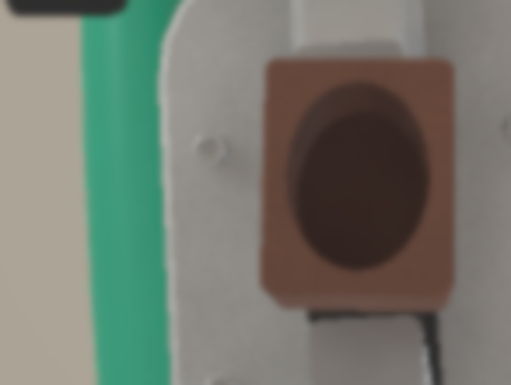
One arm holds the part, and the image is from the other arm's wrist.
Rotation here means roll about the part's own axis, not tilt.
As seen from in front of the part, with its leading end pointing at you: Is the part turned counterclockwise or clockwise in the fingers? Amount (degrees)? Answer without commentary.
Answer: Clockwise, 4.4°
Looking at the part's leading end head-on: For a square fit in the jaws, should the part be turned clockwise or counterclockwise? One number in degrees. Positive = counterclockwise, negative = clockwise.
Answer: +4.4
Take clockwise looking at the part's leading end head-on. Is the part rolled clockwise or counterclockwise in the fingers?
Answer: Clockwise
